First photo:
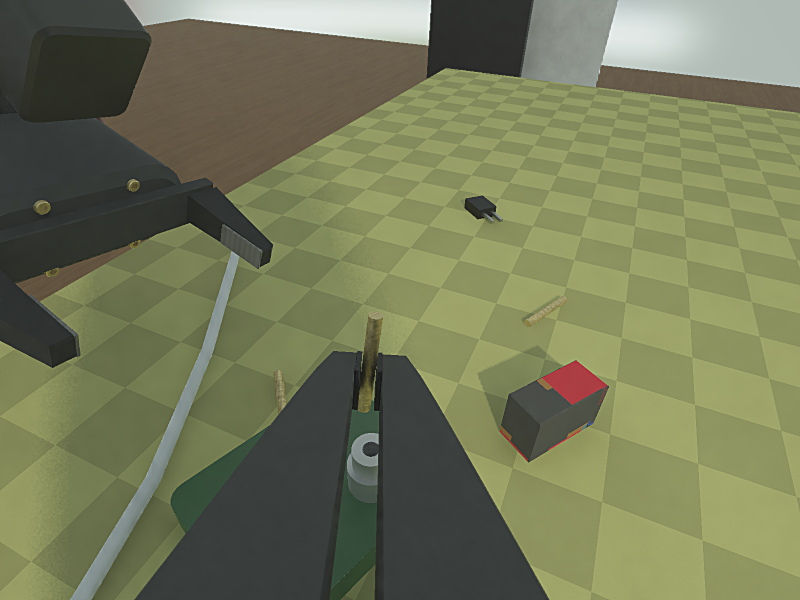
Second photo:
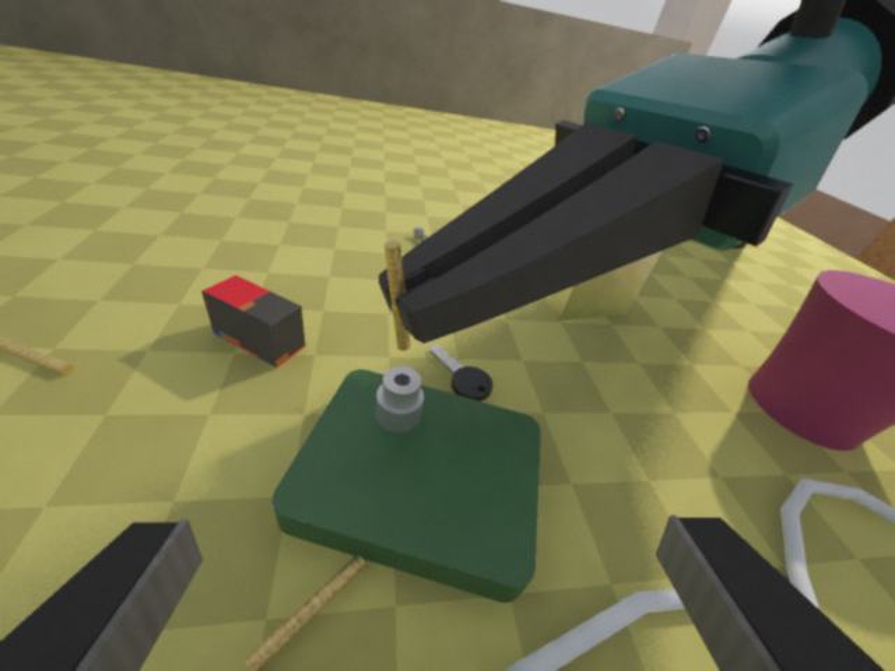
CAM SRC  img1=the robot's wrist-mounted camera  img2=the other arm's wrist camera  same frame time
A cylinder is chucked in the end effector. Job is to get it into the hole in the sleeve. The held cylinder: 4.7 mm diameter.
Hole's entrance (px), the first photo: [371, 449]
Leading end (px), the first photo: [363, 407]
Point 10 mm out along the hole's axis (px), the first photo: [370, 432]
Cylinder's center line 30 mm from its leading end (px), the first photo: [372, 336]
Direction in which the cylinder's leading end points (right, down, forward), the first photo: [-0.14, 0.86, 0.49]
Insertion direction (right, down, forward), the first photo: [-0.03, 0.79, 0.61]
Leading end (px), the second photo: [404, 346]
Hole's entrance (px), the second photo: [402, 379]
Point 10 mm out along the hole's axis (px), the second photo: [404, 360]
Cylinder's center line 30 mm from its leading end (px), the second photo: [395, 269]
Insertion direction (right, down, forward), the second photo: [-0.16, 0.76, 0.63]
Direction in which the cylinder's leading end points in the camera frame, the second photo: [0.02, 0.78, 0.62]
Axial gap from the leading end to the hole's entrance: 20 mm
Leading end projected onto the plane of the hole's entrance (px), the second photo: [399, 386]
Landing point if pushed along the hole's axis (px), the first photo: [364, 443]

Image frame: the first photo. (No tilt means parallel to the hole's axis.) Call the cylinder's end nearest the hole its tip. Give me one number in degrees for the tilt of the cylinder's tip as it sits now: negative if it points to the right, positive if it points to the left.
+7°

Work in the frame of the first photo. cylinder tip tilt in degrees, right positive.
-7

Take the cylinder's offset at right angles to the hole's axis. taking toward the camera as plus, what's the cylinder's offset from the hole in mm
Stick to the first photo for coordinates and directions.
-3 mm

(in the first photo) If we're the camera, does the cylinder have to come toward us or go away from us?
toward us

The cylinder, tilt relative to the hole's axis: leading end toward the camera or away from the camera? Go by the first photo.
Toward

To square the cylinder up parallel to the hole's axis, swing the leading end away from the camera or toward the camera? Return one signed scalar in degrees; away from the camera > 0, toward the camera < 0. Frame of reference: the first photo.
8

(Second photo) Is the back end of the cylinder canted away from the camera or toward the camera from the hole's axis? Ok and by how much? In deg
Away, 1 deg
